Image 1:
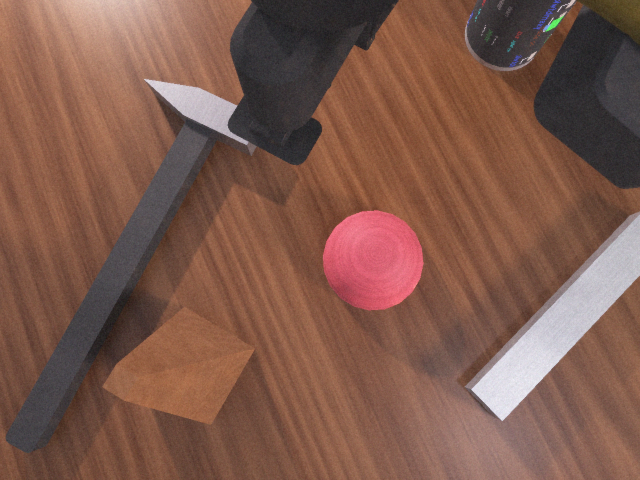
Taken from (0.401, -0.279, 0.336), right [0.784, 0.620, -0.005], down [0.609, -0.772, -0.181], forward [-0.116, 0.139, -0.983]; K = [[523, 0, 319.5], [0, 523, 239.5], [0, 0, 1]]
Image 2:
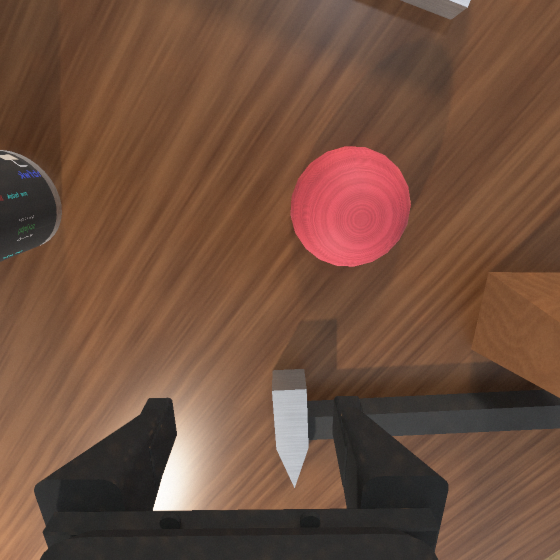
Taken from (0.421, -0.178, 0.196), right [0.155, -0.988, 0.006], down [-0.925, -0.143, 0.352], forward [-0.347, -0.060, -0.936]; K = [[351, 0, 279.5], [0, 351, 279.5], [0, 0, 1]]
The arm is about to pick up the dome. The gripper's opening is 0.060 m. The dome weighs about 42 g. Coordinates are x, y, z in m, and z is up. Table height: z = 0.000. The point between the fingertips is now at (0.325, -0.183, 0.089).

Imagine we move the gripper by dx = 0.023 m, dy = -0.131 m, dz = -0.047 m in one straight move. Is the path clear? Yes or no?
No
